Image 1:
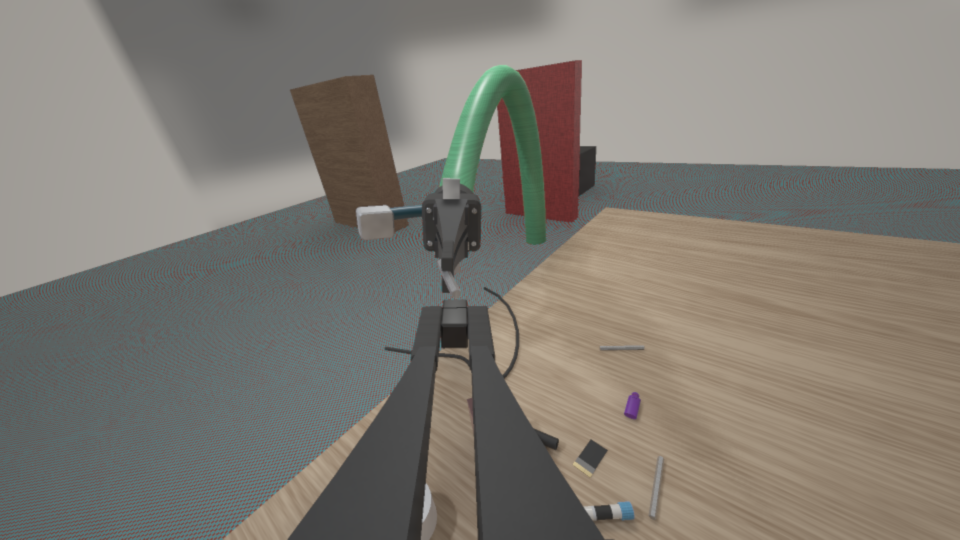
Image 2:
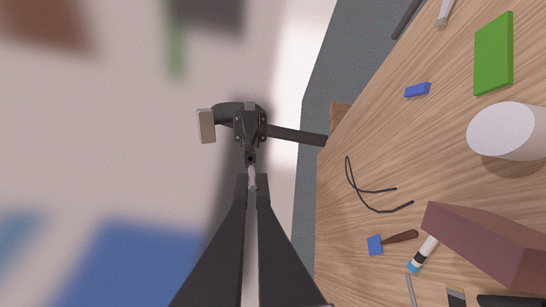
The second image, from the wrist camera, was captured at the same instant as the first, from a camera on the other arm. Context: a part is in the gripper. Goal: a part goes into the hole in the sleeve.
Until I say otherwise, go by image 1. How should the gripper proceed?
Swing the part's rear end 12 deg to the right and 2 deg nearer to the camera, pivoting on its tip. Shift the part 1.5 mm nearer to the camera. Then push it straight in.
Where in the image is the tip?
[456, 294]
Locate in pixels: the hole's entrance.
[455, 310]
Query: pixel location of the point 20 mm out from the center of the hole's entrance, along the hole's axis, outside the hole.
[455, 293]
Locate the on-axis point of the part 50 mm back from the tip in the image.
[442, 266]
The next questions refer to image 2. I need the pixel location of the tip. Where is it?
[251, 167]
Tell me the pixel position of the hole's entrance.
[250, 158]
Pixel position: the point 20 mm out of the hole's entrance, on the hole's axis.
[249, 166]
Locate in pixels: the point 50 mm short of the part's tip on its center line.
[252, 184]
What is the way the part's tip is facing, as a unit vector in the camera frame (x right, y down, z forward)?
[-0.13, -0.17, 0.98]
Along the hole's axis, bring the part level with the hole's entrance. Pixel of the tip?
[251, 158]
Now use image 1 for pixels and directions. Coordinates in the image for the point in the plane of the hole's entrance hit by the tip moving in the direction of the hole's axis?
[455, 313]
